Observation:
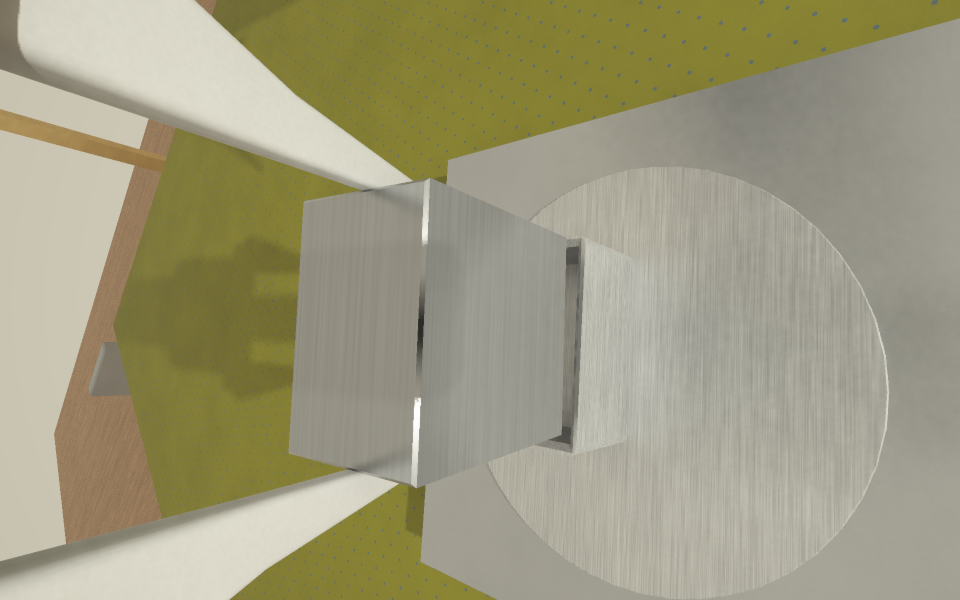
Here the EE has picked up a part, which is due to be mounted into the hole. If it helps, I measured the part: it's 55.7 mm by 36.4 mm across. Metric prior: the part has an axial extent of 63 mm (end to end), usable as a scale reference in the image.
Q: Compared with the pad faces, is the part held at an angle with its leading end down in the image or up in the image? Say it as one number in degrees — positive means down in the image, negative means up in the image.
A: 0
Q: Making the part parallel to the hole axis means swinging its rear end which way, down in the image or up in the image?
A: up
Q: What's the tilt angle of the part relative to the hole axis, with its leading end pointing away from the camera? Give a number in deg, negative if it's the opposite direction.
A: +7
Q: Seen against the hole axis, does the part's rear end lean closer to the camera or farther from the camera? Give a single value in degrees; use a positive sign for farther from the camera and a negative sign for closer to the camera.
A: -7
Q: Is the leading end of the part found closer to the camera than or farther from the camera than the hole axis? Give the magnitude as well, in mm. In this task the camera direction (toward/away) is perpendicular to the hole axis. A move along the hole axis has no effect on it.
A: closer, 6 mm
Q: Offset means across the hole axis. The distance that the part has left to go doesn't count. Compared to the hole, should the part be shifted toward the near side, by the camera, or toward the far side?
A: Toward the far side, 6 mm.
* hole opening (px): (516, 340)
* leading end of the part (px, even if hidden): (509, 332)
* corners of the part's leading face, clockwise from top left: (466, 248), (565, 240), (560, 431), (460, 415)
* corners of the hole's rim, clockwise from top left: (475, 254), (575, 245), (566, 445), (464, 424)
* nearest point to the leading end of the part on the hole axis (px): (493, 338)
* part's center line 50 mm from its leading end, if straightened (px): (377, 320)
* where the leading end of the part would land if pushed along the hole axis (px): (532, 335)
